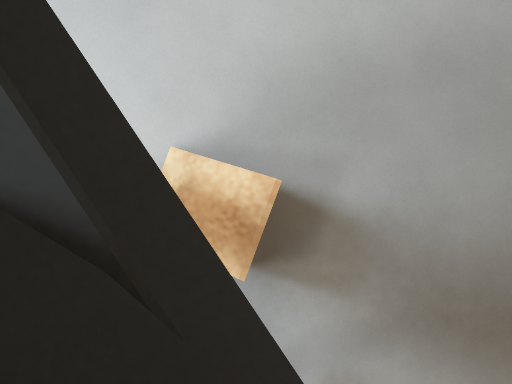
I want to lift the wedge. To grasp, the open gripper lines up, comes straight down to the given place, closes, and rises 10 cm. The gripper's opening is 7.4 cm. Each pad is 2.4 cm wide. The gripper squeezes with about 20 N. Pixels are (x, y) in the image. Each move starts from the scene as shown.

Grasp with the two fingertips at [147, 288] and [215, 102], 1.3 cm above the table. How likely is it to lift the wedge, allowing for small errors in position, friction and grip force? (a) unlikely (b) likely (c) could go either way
b

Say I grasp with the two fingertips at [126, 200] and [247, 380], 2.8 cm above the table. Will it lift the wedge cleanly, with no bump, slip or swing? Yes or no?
No

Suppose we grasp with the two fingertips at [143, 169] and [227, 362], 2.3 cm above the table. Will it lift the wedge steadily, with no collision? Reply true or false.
false

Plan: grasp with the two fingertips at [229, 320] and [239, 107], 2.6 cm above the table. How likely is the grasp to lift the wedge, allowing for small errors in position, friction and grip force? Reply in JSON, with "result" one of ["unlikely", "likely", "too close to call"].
{"result": "likely"}

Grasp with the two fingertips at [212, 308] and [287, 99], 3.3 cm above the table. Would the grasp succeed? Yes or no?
Yes

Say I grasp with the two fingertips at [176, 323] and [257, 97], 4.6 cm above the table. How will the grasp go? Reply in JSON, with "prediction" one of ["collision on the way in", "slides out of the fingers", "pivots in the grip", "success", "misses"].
{"prediction": "misses"}

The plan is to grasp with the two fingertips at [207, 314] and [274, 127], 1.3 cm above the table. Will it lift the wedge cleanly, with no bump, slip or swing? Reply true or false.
true

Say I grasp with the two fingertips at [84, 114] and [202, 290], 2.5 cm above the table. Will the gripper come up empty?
Yes.
